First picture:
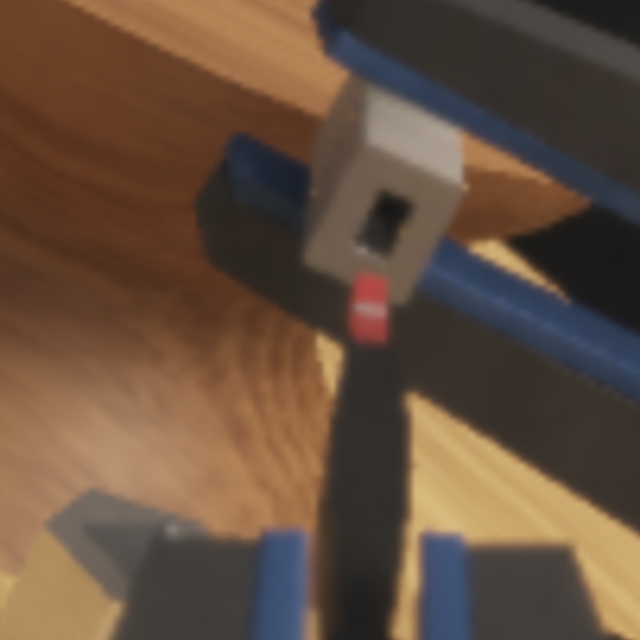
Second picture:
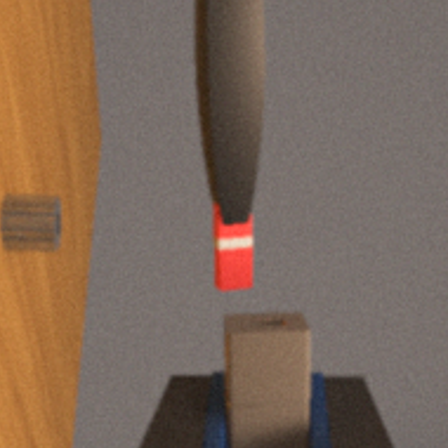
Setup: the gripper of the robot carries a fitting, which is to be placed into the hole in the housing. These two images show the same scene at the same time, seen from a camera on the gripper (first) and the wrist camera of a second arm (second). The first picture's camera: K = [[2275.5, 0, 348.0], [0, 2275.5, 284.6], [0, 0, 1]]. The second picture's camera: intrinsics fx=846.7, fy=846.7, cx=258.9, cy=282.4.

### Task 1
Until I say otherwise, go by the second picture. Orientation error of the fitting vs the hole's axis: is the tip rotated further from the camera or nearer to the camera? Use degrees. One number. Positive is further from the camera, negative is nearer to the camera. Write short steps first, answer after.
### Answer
If it were straight, the fitting would be seen about 75° from end-on
It's seen about 75° from end-on
Its tail end leans 75 - 75 = 0°
=> 0

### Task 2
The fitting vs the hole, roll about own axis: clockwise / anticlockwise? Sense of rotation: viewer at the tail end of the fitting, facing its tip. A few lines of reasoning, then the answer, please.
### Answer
Across its tip, its midline runs from (217, 289) to (249, 285)
Matched to the hole, that would run from (216, 288) to (250, 287)
So it's rolled about 17° anticlockwise
=> anticlockwise

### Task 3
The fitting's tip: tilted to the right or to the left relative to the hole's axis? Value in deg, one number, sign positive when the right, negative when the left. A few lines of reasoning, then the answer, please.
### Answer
Tip at (233, 287)
30 mm back along its center line: (228, 22)
If it were straight, that would be at (228, 22)
The difference has a component of 0.0 px to the right
At about 9.16 px/mm, that's 0.0 / 9.16 = 0.0 mm
Its tail end leans asin(0.0 / 30) = 0° that way
=> 0

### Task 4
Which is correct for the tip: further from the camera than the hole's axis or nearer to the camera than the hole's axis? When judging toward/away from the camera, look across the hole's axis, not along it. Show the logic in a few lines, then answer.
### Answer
The second picture: tip at (233, 287), hole at (265, 322)
The first picture: tip at (366, 302), hole at (383, 225)
Let g be the gap along the axis, d the offset away from the second picture's camera, and s the offset to the right in the second picture
s ≈ -3.7 mm
In the second picture it looks 4.1 mm out along the axis: 0.96 g + 0.3 d + 0.01 s = 4.1
In the first picture it looks -1.1 mm across the axis (right is positive): -0.86 d + 0.5 s = -1.1
Solving: g = 4.6 mm, d = -0.9 mm
=> nearer
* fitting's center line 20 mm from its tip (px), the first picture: (364, 440)
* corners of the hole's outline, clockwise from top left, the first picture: (381, 189), (415, 204), (385, 260), (352, 245)
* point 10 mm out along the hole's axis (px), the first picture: (383, 283)
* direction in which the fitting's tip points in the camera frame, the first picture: [0.01, -0.40, 0.92]
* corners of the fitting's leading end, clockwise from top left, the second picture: (215, 287), (246, 284), (252, 287), (220, 291)
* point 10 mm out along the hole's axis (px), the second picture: (264, 240)
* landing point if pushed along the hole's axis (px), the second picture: (234, 324)
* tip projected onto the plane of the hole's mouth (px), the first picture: (367, 275)

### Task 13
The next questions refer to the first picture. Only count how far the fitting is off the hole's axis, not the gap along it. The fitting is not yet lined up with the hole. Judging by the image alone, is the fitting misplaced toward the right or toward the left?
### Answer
Toward the left

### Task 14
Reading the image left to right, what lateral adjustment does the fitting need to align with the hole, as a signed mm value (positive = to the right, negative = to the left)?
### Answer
+1.1 mm
